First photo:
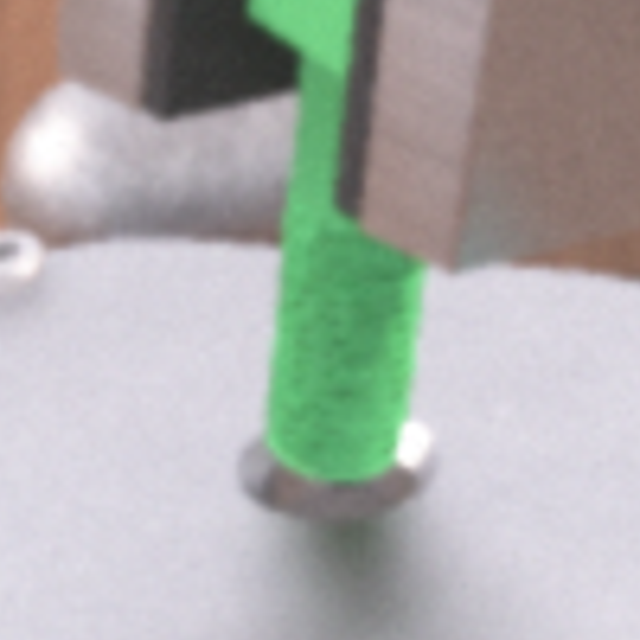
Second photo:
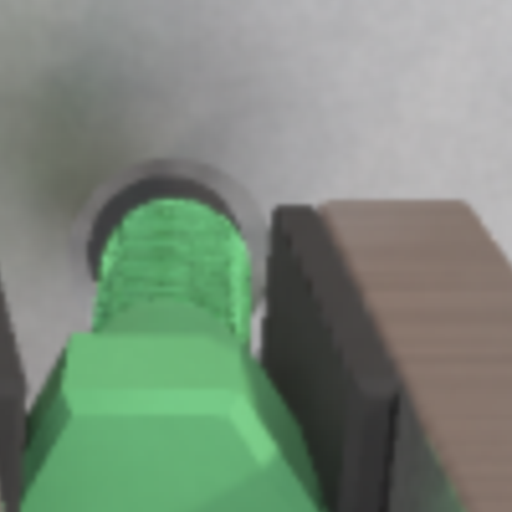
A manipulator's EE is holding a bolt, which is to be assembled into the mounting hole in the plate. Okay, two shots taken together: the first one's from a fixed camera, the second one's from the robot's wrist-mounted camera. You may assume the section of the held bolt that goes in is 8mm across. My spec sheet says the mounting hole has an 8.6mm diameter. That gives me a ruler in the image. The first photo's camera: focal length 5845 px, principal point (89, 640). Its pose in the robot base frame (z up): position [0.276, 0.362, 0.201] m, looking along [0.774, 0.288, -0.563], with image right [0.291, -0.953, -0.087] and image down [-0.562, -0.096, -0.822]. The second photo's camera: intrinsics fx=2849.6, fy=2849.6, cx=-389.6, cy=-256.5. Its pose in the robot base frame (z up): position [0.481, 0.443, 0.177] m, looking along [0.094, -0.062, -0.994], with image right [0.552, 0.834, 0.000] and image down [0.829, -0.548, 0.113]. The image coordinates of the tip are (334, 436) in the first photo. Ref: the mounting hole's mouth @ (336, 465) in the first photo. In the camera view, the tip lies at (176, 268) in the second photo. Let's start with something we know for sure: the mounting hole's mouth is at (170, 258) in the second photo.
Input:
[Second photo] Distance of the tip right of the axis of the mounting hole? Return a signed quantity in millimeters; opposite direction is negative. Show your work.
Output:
Tip at (176, 268), mounting hole at (170, 258)
Gap along the axis ≈ 1.9 mm
Pushed straight in, it lands at (169, 258)
Its miss has a component of 0.3 px left
Scale that way ≈ 18.34 px/mm
Offset = 0.3 / 18.34 = 0.0 mm
Final answer: 0.0
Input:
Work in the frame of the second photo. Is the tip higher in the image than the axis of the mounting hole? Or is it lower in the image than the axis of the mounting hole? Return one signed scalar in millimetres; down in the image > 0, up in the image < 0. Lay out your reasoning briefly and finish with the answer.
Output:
Tip at (176, 268), mounting hole at (170, 258)
Gap along the axis ≈ 1.9 mm
Pushed straight in, it lands at (169, 258)
Its miss has a component of 0.5 px up in the image
Scale that way ≈ 17.86 px/mm
Offset = 0.5 / 17.86 = 0.0 mm
Final answer: 0.0
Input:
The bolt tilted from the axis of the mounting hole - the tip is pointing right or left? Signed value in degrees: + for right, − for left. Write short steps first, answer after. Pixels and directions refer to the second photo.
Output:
Tip at (176, 268)
30 mm back along its center line: (161, 472)
If it were straight, that would be at (313, 472)
The difference has a component of 148.2 px left
At about 22.98 px/mm, that's 148.2 / 22.98 = 6.4 mm
Its back end leans asin(6.4 / 30) = 12° that way, so its tip points right
Final answer: 12
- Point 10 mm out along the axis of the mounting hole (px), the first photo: (325, 310)
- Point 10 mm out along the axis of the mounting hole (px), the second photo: (208, 315)
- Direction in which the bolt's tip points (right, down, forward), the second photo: [0.22, -0.12, 0.97]
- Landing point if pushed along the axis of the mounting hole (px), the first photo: (336, 465)
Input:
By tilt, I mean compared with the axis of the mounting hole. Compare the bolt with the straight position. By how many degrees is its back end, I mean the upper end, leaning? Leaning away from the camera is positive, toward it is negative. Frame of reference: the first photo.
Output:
-9°
